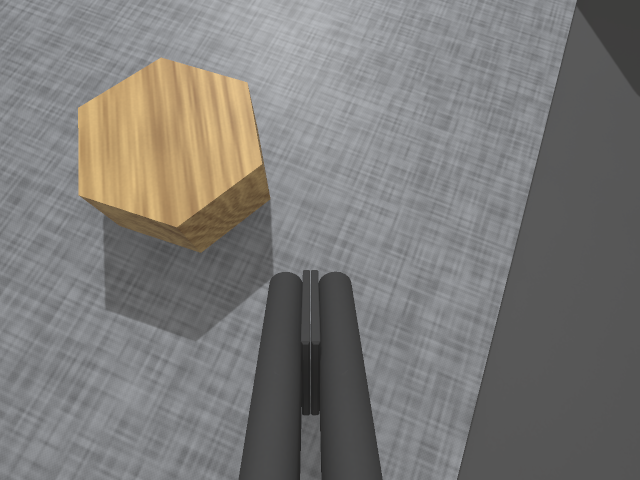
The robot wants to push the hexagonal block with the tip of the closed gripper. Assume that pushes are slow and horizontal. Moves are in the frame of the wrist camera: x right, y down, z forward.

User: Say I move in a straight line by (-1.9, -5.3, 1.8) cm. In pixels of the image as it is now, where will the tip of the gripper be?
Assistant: (251, 122)

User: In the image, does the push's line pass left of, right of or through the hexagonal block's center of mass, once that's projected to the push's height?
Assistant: Right of it

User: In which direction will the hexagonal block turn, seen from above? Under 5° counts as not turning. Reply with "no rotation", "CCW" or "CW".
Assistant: CCW

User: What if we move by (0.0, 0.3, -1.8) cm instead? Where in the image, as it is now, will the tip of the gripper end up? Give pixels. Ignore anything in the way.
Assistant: (308, 334)
